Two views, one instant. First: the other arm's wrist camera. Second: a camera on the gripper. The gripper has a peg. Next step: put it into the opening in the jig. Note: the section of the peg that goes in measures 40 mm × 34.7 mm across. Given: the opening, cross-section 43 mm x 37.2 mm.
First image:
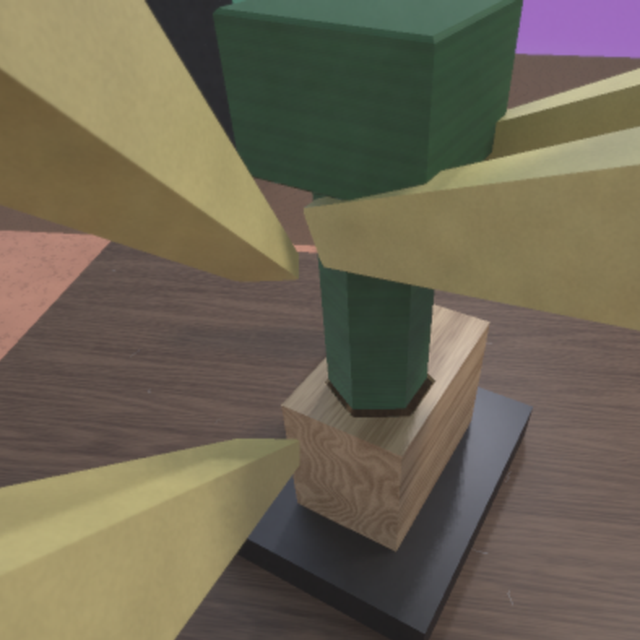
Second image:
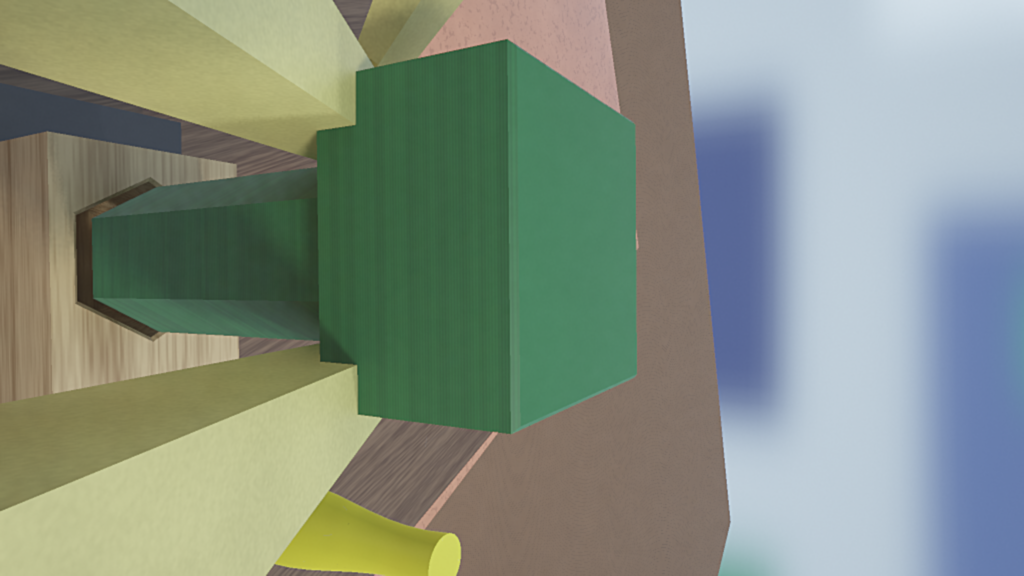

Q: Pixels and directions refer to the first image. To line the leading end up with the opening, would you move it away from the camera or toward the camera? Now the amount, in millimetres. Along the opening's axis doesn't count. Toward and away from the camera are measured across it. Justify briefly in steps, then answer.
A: The first image: leading end at (377, 380), opening at (380, 381)
The second image: leading end at (156, 259), opening at (151, 259)
Let g be the gap along the axis, d the offset away from the first image's camera, and s the offset to the right in the first image
s ≈ -1.0 mm
In the first image it looks 0.6 mm out along the axis: 0.72 g + 0.69 d = 0.6
In the second image it looks 0.1 mm across the axis (down is positive): 0.9 d + 0.43 s = 0.1
Solving: g = 0.3 mm, d = 0.6 mm
Answer: toward, 0.6 mm
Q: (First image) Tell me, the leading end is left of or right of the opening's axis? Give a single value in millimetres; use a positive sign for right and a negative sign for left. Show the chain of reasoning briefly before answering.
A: Leading end at (377, 380), opening at (380, 381)
Gap along the axis ≈ 0.3 mm
Pushed straight in, it lands at (377, 380)
Its miss has a component of 2.5 px left
Scale that way ≈ 2.46 px/mm
Offset = 2.5 / 2.46 = 1.0 mm
Answer: -1.0
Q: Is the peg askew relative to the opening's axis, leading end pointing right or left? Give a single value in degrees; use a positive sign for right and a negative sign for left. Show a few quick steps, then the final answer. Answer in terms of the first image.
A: Leading end at (377, 380)
50 mm back along its center line: (377, 274)
If it were straight, that would be at (378, 274)
The difference has a component of 1.0 px left
At about 2.92 px/mm, that's 1.0 / 2.92 = 0.3 mm
Its back end leans asin(0.3 / 50) = 0° that way
Answer: 0
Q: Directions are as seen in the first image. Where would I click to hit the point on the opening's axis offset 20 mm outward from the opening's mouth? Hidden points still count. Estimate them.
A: (380, 343)
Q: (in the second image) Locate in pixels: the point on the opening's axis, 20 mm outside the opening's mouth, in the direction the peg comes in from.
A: (197, 258)
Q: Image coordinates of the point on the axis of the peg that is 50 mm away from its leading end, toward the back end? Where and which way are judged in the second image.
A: (283, 255)
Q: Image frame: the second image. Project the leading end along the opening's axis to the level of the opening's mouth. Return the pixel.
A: (155, 259)
